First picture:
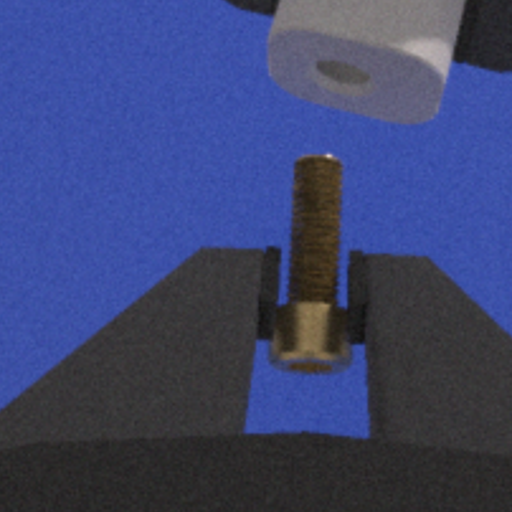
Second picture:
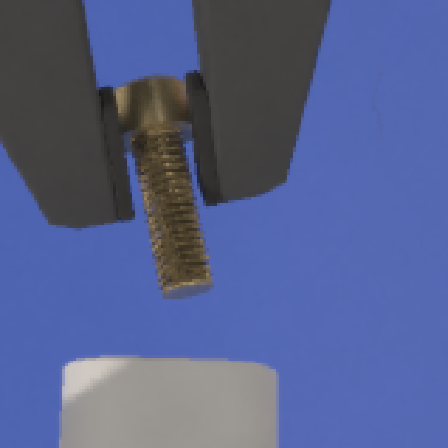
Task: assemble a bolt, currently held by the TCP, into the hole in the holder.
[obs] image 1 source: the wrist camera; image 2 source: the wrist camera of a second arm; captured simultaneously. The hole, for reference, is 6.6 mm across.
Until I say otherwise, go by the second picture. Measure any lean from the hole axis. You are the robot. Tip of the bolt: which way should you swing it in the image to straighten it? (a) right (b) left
b
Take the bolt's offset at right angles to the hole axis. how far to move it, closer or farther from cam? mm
closer, 3 mm
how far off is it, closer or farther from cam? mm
farther, 3 mm
